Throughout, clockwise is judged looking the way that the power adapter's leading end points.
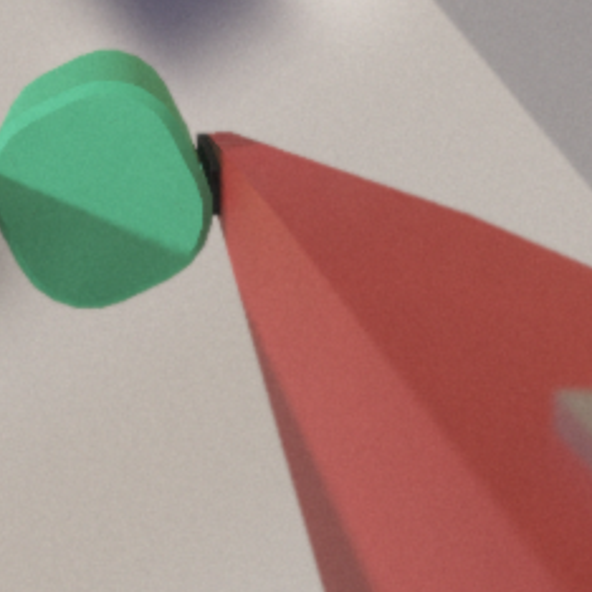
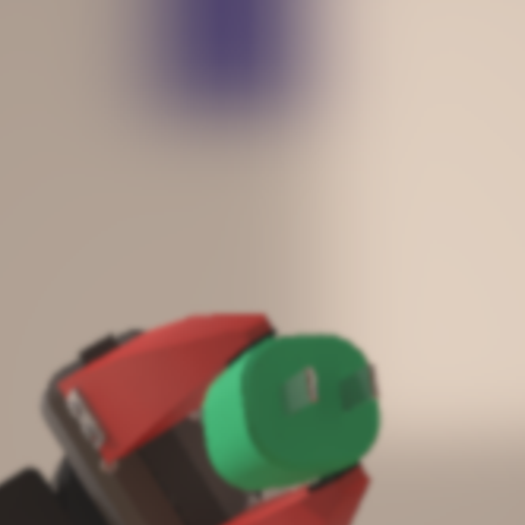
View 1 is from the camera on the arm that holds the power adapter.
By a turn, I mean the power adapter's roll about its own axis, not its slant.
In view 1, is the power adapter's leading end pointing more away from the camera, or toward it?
away
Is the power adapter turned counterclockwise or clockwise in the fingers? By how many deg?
counterclockwise, 25.9°
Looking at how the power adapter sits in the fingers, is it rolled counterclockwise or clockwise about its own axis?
counterclockwise
